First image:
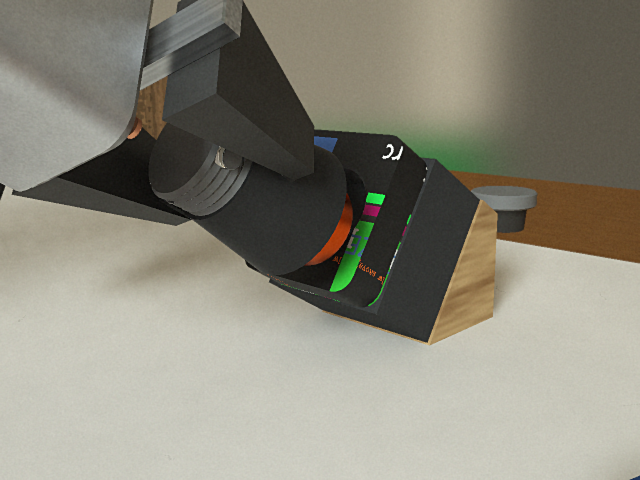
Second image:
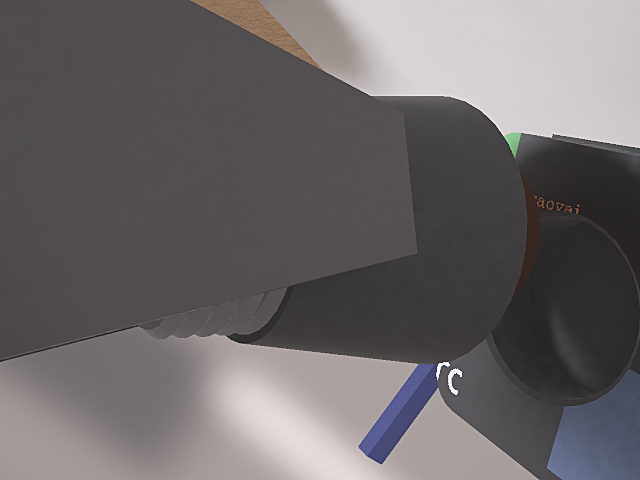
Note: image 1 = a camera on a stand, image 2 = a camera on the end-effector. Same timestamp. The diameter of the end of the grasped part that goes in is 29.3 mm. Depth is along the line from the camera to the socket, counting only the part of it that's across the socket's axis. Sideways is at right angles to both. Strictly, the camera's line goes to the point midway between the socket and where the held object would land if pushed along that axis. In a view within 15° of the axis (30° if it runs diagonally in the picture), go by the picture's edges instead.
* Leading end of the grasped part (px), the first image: [320, 225]
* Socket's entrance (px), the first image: [326, 207]
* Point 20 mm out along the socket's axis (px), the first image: [291, 183]
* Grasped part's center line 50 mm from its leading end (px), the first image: [208, 161]
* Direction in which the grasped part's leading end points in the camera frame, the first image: [0.64, 0.36, 0.67]
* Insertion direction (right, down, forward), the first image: [0.60, 0.38, 0.70]
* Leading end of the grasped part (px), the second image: [474, 233]
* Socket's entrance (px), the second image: [549, 307]
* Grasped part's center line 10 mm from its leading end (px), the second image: [434, 231]
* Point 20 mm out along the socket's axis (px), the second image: [466, 311]
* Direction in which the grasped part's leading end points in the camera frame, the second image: [0.83, 0.03, 0.55]
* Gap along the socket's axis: 0.0108 m
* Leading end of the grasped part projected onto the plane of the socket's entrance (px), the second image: [516, 234]
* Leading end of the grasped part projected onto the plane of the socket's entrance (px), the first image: [338, 238]

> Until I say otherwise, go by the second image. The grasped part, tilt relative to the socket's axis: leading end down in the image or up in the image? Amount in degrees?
Down, 1°

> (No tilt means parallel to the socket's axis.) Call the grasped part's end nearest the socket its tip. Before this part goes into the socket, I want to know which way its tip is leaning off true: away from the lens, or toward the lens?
Away from the lens

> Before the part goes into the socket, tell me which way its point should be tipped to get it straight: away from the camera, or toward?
Toward

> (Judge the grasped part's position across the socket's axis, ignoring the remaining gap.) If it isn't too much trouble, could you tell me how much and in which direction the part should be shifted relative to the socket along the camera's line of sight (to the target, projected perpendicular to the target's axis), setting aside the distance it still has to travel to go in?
7.3 mm toward the camera

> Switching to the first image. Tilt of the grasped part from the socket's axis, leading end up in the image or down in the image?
Up

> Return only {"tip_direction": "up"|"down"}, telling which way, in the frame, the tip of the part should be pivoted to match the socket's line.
{"tip_direction": "down"}
